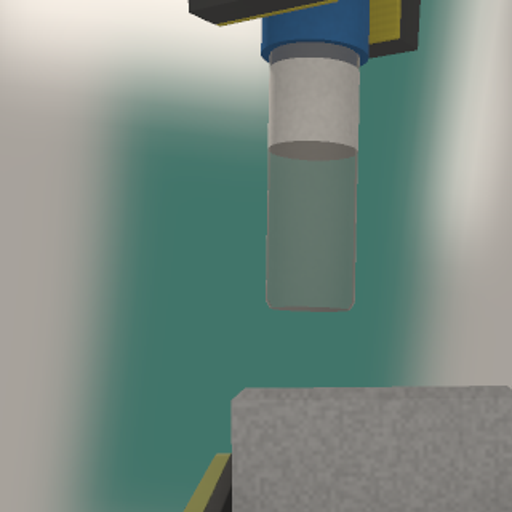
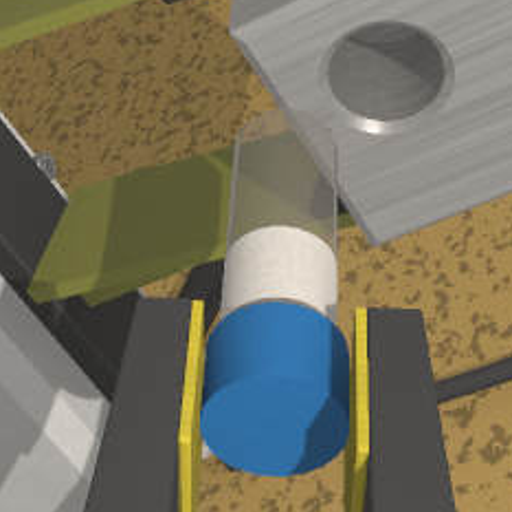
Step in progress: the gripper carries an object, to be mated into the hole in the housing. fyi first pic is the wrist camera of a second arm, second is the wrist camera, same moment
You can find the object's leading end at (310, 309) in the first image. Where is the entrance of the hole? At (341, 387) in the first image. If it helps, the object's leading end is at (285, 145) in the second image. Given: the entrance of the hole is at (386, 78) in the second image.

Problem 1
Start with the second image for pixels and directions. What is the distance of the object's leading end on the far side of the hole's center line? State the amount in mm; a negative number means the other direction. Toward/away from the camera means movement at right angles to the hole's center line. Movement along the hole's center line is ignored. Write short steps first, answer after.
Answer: The second image: tip at (285, 145), hole at (386, 78)
The first image: tip at (310, 309), hole at (341, 387)
Let g be the gap along the axis, d the offset away from the second image's camera, and s the offset to the right in the second image
s ≈ -11.6 mm
In the second image it looks 6.9 mm out along the axis: 0.56 g + 0.83 d + 0.05 s = 6.9
In the first image it looks 10.2 mm out along the axis: 1.0 g = 10.2
Solving: g = 10.2 mm, d = 2.1 mm
Answer: 2.1
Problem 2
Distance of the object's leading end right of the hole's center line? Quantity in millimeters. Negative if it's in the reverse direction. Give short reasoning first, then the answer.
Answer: Tip at (285, 145), hole at (386, 78)
Gap along the axis ≈ 10.2 mm
Pushed straight in, it lands at (287, 94)
Its miss has a component of 98.6 px left
Scale that way ≈ 8.5 px/mm
Offset = 98.6 / 8.5 = 11.6 mm
Answer: -11.6
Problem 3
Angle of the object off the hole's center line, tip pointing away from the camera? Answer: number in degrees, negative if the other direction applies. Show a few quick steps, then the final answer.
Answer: If it were straight, the object would be seen about 36° from end-on
It's seen about 38° from end-on
Its back end leans 38 - 36 = 2° away from the camera, so its tip points towards the camera
Answer: -2
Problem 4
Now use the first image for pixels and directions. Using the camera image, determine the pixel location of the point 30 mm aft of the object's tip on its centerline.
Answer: (314, 77)
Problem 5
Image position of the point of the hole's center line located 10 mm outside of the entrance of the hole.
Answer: (340, 316)
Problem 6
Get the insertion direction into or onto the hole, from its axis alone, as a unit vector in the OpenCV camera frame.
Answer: [0.01, 1.00, 0.01]
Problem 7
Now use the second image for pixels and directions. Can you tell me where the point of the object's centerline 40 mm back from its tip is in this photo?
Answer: (274, 411)
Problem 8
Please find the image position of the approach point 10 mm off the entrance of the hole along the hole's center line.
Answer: (388, 128)
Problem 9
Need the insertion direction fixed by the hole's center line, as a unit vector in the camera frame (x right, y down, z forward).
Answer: [0.07, -0.60, 0.80]
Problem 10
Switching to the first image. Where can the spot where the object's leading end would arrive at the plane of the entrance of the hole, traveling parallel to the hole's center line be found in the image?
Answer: (310, 387)
